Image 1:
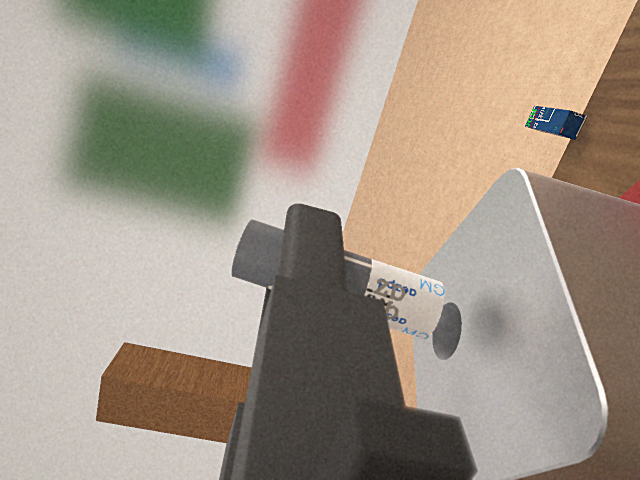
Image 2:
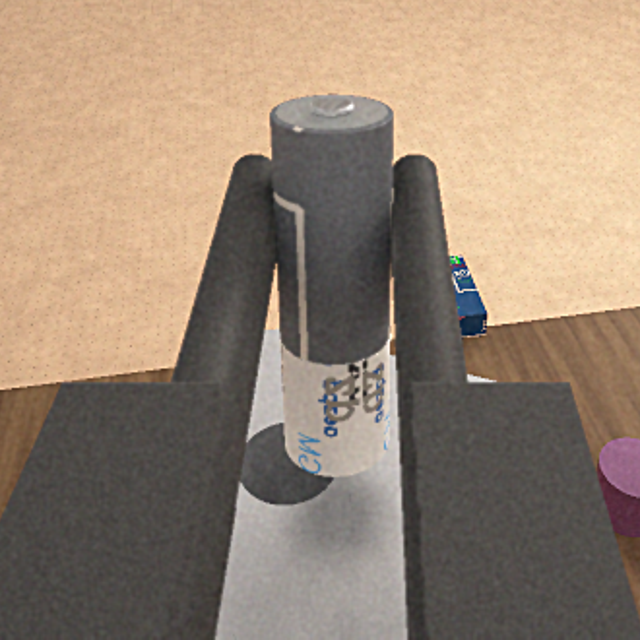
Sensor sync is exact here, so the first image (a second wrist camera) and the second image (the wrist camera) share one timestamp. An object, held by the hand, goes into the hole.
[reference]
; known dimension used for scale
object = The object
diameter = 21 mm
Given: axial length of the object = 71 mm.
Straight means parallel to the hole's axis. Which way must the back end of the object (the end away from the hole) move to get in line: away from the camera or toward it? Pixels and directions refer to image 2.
Toward it
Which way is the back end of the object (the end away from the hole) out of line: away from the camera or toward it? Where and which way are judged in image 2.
Away from the camera
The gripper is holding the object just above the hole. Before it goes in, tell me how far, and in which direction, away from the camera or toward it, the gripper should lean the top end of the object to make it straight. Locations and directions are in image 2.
8 degrees, toward the camera
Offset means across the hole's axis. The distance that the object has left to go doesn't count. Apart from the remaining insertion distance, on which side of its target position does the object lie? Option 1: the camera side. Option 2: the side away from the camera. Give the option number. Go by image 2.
1
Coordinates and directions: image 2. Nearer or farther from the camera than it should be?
nearer
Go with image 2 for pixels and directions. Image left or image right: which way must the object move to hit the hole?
Image left
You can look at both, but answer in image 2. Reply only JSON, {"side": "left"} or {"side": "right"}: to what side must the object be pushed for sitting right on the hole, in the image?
{"side": "left"}
